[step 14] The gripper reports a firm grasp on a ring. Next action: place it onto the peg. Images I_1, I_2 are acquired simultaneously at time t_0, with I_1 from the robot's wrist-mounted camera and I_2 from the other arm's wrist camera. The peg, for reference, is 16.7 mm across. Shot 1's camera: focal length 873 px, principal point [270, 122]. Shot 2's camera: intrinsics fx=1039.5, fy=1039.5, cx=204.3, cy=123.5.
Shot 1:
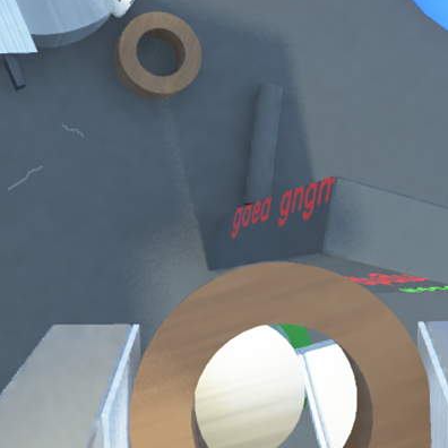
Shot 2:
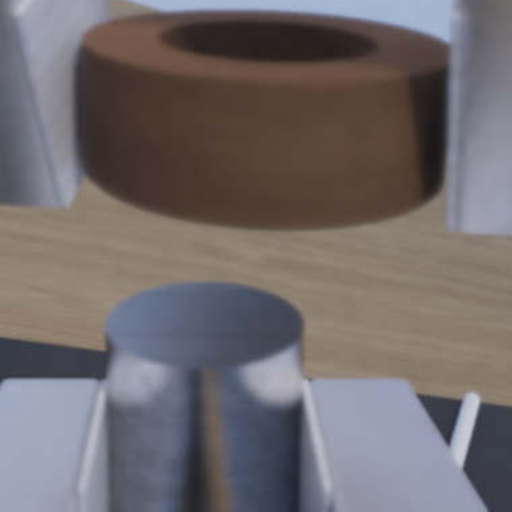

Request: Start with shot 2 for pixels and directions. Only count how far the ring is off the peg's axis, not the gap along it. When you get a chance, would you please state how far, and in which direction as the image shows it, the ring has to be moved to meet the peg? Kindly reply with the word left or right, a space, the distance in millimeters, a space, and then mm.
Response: left 4.6 mm

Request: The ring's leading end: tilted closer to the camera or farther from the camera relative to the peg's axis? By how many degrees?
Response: Farther, 1°

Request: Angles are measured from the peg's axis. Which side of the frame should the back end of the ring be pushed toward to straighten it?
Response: Left

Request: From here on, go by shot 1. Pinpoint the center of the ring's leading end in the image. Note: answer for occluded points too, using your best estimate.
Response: [276, 398]

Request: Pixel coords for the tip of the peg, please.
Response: [236, 389]

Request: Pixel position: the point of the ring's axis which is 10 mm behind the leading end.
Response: [282, 416]

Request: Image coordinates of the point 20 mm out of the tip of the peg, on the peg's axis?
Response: [232, 419]

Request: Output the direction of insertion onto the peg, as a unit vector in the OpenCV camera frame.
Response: [-0.02, 0.15, 0.99]

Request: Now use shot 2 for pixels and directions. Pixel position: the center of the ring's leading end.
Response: [261, 165]

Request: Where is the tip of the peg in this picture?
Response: [204, 321]

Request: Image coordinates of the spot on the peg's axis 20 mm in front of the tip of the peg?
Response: [204, 89]

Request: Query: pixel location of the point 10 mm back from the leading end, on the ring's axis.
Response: [267, 43]

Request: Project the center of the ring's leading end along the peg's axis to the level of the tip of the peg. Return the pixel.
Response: [259, 322]

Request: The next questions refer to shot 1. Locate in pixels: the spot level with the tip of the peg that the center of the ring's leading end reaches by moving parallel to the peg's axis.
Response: [273, 380]
